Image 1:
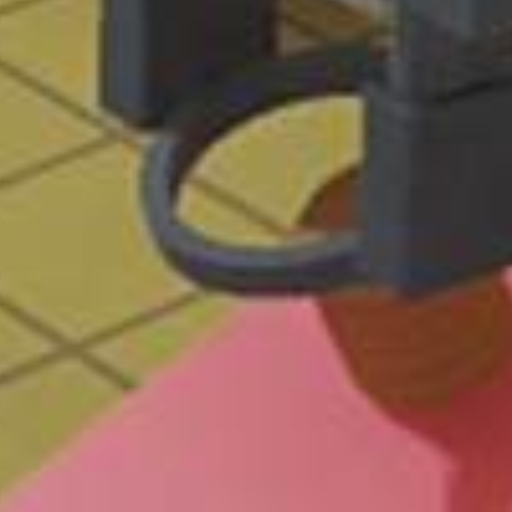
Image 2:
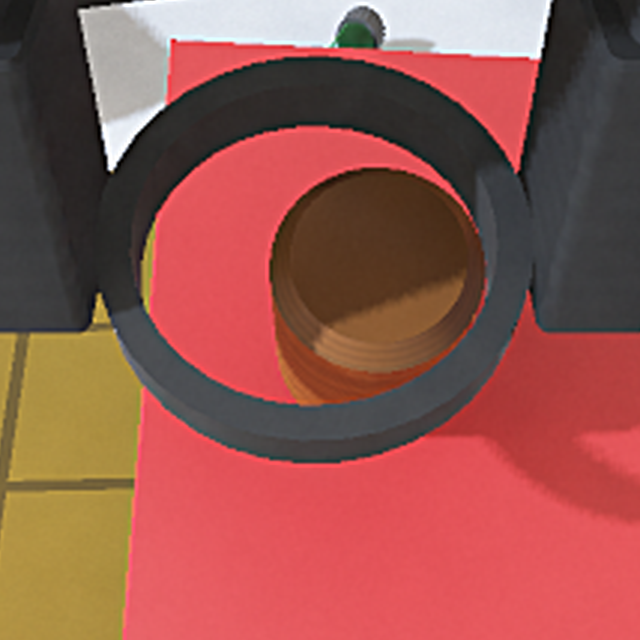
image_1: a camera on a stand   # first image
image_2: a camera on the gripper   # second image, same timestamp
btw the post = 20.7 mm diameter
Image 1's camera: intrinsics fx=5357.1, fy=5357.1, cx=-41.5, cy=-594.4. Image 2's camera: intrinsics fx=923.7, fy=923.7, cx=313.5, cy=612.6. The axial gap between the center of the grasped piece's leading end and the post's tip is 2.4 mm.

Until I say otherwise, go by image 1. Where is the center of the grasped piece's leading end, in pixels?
(314, 188)
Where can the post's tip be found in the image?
(373, 208)
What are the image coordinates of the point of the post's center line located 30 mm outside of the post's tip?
(283, 11)
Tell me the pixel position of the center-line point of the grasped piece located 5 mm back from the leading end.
(303, 152)
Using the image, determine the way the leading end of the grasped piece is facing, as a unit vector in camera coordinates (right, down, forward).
[0.27, 0.84, 0.47]
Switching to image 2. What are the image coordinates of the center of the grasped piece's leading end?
(314, 272)
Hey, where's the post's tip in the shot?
(378, 257)
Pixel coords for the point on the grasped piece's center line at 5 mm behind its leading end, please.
(313, 237)
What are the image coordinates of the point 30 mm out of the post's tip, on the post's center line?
(412, 9)
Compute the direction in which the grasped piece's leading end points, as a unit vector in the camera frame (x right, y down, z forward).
[0.00, 0.24, 0.97]
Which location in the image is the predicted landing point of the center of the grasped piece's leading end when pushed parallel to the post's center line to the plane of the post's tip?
(314, 285)
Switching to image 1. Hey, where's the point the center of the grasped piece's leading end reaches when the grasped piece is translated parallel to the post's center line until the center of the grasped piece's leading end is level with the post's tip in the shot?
(321, 203)
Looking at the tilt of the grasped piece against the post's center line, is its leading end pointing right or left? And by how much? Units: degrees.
6.4° left
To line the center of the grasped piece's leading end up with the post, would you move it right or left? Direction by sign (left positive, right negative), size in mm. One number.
-4.9
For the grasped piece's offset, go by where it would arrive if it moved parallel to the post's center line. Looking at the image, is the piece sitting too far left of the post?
Yes
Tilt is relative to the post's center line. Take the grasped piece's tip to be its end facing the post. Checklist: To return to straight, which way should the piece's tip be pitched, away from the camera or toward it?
The tip should be pitched 2.8° away from the camera.
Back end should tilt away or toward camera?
toward
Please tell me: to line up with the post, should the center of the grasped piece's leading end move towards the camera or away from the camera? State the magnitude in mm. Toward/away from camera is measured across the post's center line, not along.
4.4 mm towards
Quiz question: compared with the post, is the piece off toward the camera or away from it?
Away from it
